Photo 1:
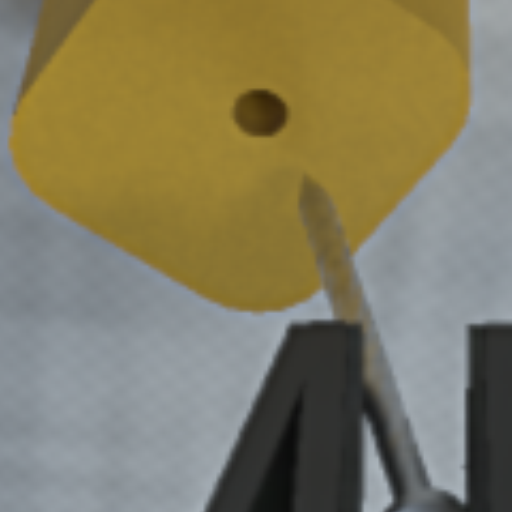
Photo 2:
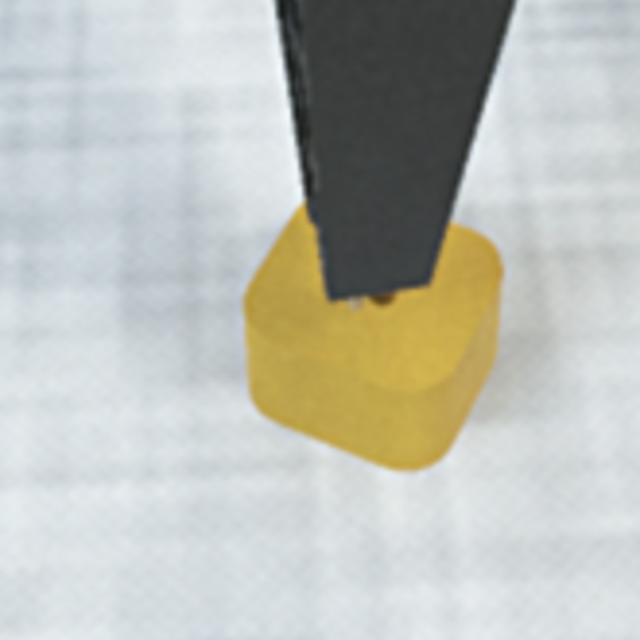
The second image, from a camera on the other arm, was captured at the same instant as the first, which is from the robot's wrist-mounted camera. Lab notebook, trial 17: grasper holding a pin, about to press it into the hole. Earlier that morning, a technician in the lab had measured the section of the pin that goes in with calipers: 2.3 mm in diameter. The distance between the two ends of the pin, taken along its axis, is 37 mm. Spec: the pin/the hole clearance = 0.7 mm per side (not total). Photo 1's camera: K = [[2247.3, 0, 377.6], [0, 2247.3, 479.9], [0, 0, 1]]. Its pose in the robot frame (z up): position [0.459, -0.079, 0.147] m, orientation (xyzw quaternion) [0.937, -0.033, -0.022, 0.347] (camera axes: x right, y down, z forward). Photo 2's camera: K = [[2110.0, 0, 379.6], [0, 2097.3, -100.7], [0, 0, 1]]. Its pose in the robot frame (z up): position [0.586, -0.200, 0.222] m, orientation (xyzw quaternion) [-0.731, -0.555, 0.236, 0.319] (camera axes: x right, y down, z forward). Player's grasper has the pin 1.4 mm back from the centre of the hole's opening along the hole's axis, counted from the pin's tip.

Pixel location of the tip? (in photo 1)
(305, 175)
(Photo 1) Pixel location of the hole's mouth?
(260, 113)
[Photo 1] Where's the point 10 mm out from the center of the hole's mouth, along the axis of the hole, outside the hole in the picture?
(251, 197)
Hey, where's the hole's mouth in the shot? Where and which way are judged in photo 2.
(382, 292)
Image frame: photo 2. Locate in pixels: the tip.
(355, 311)
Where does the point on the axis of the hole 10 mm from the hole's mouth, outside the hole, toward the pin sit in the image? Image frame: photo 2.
(383, 240)
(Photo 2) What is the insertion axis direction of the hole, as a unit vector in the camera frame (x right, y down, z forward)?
[-0.01, 0.73, 0.69]
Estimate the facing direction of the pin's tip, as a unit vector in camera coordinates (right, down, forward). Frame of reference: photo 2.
[-0.06, 0.56, 0.83]
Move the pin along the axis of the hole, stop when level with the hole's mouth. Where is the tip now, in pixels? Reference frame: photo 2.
(355, 318)
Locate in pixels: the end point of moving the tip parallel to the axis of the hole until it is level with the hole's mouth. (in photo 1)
(306, 163)
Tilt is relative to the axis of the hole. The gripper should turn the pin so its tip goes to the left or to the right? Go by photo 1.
So the tip goes to the right.
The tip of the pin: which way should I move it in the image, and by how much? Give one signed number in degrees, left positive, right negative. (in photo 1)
-13°
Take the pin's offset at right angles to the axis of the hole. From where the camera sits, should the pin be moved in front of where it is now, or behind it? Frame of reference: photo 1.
in front
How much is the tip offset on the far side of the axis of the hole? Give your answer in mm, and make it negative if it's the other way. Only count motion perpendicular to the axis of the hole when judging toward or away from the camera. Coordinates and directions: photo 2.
-3.7
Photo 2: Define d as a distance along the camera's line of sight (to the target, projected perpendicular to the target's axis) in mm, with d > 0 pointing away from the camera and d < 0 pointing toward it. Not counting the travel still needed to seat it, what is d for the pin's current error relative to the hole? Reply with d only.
-3.7
